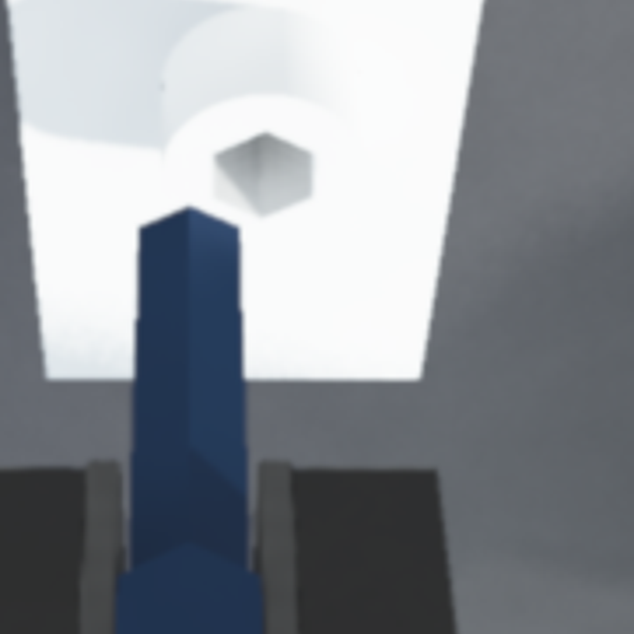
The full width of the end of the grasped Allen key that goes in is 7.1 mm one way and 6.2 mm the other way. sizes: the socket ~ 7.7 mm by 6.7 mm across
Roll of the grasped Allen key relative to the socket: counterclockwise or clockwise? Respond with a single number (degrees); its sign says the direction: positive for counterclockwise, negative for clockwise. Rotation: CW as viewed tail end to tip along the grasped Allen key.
0

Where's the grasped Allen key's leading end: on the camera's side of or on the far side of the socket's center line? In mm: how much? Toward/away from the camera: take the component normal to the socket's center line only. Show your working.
Tip at [189, 242], socket at [263, 176]
Gap along the axis ≈ 8.8 mm
Pushed straight in, it lands at [189, 141]
Its miss has a component of 36.9 px towards the camera
Scale that way ≈ 12.0 px/mm
Offset = 36.9 / 12.0 = 3.1 mm
So: camera's side, 3.1 mm

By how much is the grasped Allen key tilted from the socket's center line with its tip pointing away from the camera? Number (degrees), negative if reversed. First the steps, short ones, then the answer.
Tip at [189, 242]
20 mm back along its center line: [189, 515]
If it were straight, that would be at [189, 515]
The difference has a component of 0.0 px away from the camera
At about 11.24 px/mm, that's 0.0 / 11.24 = 0.0 mm
Its tail end leans asin(0.0 / 20) = 0° that way
So: 0

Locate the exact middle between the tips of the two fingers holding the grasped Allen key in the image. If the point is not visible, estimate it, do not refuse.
[189, 591]

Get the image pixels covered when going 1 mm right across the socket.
15.7

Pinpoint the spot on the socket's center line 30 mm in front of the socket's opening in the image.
[278, 565]
